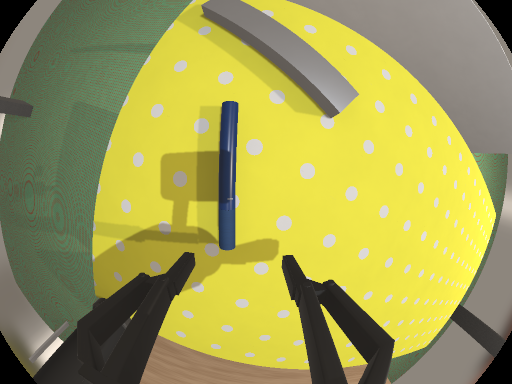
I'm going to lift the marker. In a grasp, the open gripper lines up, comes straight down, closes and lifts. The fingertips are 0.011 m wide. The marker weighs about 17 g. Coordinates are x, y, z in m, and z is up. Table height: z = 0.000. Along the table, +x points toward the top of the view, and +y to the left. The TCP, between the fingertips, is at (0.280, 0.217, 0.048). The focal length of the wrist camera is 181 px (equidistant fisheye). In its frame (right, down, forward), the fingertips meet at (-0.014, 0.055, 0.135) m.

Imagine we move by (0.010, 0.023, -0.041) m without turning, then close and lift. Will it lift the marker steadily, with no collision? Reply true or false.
true
